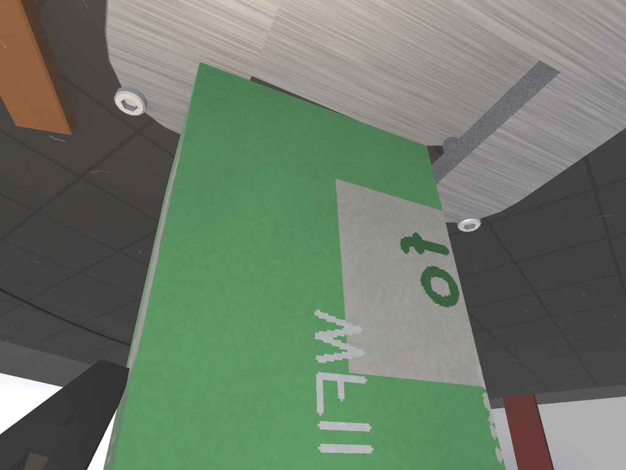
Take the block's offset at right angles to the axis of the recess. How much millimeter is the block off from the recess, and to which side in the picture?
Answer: 18.7 mm to the left
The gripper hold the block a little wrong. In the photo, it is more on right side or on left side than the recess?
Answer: Left side
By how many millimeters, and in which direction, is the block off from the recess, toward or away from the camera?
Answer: 13.8 mm away from the camera
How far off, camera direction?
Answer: 13.8 mm too far from the camera.
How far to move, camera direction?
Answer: 13.8 mm toward the camera.
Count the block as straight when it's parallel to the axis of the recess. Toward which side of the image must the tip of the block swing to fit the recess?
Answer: Right
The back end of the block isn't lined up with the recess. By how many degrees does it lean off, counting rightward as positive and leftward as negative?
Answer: +3°
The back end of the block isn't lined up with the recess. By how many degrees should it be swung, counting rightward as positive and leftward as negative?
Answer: -3°
